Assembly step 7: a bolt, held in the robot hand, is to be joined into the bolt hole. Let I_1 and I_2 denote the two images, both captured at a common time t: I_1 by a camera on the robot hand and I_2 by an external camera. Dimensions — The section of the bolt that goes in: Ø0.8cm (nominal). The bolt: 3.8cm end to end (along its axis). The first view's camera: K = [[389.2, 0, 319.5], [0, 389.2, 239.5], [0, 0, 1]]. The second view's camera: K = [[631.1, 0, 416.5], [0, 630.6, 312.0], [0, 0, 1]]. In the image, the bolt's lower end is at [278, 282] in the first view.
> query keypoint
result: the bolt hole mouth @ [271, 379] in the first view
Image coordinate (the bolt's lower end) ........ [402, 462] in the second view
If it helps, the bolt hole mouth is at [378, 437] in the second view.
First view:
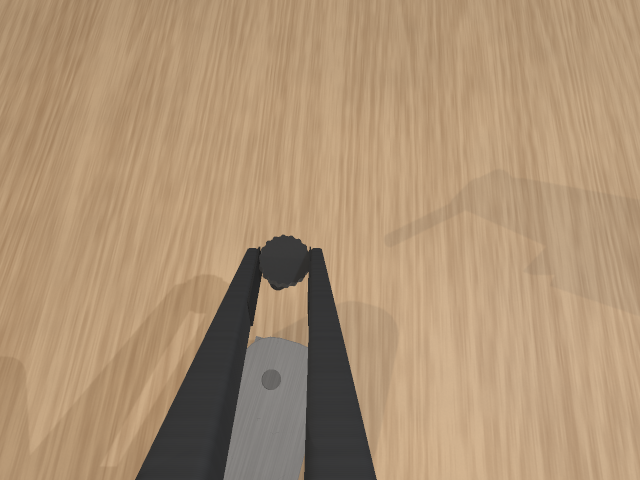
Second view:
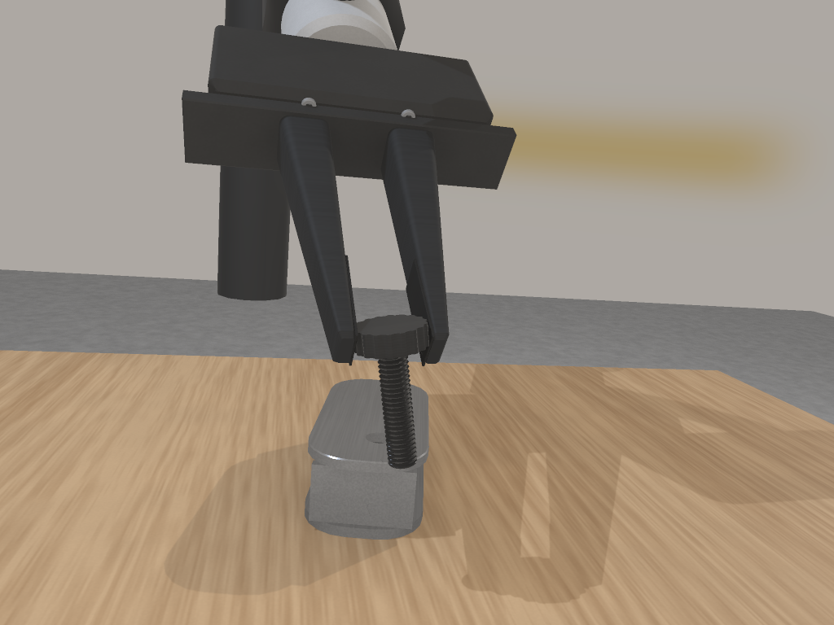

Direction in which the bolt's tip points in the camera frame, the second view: [0.08, 0.97, 0.24]
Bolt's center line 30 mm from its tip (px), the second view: [392, 354]
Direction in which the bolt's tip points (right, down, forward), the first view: [-0.17, 0.33, 0.93]
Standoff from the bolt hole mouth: 11 mm
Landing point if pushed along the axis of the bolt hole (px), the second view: [399, 501]
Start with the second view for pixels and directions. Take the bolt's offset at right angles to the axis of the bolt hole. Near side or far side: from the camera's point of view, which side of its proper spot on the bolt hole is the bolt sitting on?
Near side
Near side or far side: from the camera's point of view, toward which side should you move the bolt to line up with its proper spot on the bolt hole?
Far side
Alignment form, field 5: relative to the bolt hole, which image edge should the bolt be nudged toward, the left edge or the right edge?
Left edge
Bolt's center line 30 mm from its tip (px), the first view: [283, 264]
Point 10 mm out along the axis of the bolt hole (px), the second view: [381, 409]
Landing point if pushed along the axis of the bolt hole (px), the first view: [280, 287]
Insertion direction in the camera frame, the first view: [0.00, 0.33, 0.94]
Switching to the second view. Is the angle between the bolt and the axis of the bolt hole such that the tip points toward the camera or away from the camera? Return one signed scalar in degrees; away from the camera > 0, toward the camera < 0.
+3
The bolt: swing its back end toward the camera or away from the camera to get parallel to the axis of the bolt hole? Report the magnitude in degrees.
Away, 3°
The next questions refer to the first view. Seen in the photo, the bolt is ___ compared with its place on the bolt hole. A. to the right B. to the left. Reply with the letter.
A
